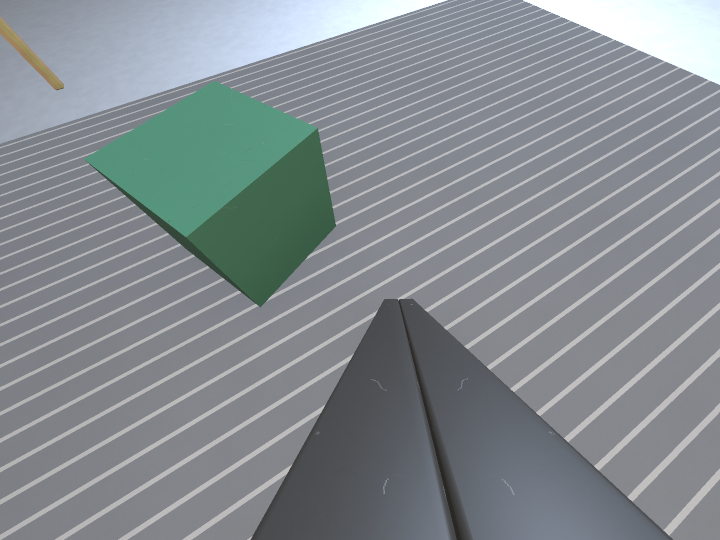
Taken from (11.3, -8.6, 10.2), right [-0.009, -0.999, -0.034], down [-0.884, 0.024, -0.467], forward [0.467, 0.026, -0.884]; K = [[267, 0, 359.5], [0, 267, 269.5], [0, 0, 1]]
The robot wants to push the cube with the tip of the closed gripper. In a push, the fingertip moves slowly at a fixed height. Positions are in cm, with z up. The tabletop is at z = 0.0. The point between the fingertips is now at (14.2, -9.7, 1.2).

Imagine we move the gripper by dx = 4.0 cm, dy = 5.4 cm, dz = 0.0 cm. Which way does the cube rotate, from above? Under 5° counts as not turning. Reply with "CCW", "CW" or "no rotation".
no rotation
